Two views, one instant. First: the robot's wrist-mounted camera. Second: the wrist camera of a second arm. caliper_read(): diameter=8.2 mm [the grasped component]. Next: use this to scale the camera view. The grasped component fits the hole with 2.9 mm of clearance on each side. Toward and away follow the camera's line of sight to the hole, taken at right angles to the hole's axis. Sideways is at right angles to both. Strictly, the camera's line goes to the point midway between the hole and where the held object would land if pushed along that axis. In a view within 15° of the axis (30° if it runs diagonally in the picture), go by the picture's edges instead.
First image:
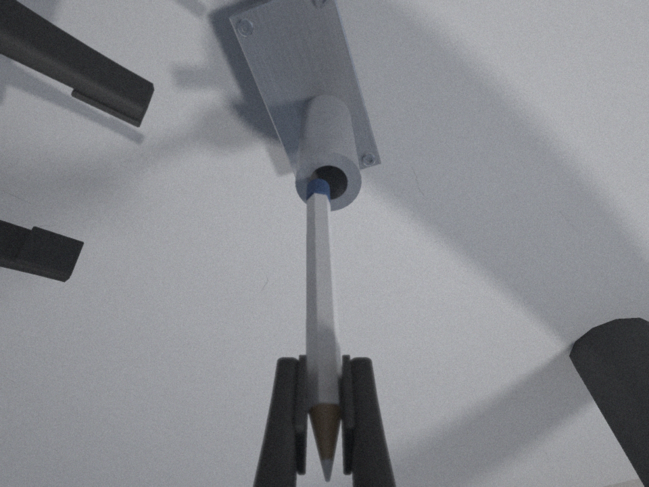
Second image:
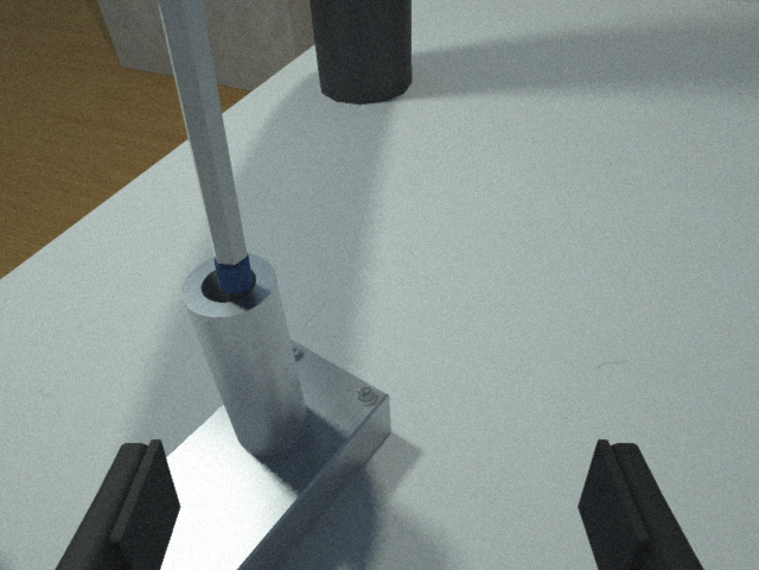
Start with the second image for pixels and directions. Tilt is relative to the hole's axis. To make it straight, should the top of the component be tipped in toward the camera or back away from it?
It should be tipped 2 degrees in toward the camera.

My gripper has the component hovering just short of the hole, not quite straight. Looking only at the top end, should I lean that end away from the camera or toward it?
Toward the camera.

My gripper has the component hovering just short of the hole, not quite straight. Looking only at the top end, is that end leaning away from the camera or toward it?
Away from the camera.

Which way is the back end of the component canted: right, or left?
It's canted right.

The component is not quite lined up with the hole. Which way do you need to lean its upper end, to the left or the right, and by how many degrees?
To the left, 4°

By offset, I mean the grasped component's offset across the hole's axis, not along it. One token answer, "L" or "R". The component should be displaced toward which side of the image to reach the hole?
L

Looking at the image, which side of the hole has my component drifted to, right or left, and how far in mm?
Right, 1.7 mm

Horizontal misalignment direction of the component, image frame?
right

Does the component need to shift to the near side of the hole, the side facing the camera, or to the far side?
far

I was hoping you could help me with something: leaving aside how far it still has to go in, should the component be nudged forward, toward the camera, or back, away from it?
back
